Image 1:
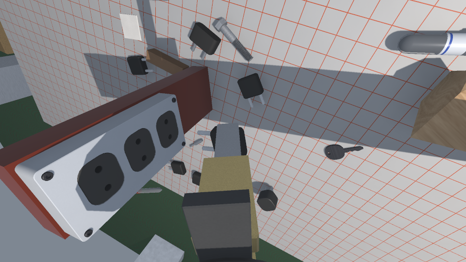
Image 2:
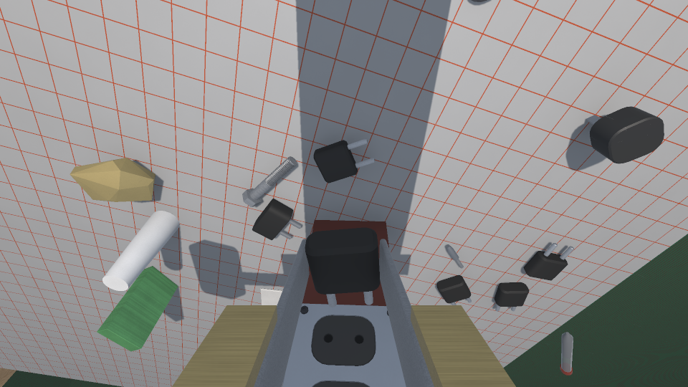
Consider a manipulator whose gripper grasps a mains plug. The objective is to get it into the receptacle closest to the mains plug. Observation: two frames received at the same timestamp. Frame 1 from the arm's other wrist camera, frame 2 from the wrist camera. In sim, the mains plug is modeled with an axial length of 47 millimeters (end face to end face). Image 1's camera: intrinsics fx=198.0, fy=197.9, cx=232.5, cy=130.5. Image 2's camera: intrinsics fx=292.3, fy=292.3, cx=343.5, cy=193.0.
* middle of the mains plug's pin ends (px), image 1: (200, 140)
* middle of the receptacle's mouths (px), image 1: (168, 129)
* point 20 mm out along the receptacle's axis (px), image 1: (183, 132)
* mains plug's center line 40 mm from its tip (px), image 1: (237, 143)
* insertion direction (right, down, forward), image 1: [-0.92, -0.15, 0.35]
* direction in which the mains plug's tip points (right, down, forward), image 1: [-0.91, -0.05, 0.40]
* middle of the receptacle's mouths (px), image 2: (343, 338)
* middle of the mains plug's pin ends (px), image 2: (350, 303)
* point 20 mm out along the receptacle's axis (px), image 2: (343, 320)
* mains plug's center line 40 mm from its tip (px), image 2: (342, 249)
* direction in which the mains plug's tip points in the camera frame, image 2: [0.11, 0.82, 0.57]
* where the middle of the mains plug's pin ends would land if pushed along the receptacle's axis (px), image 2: (349, 344)
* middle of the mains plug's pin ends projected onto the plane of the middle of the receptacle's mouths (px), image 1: (167, 133)

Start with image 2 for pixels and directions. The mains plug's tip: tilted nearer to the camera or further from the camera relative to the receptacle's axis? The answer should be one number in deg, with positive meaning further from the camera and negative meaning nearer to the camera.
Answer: 0

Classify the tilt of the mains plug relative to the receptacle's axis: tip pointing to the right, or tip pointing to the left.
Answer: right

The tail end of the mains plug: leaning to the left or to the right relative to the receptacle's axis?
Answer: left

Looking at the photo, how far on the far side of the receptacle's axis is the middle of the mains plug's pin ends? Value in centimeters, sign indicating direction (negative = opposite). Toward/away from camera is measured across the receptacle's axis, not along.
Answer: -0.34

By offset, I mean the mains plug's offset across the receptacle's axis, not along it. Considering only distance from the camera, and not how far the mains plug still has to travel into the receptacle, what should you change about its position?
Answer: Move it farther from the camera
